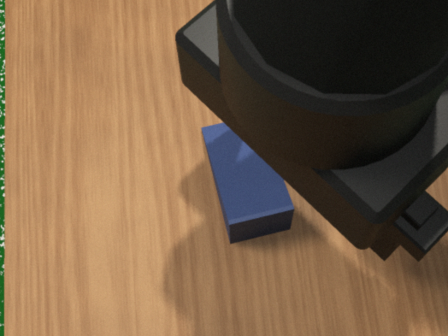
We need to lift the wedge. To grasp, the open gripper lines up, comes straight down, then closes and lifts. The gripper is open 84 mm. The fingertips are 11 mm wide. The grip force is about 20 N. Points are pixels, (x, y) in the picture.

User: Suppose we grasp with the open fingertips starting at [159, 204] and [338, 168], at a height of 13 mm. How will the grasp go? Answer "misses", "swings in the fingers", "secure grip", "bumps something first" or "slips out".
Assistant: secure grip
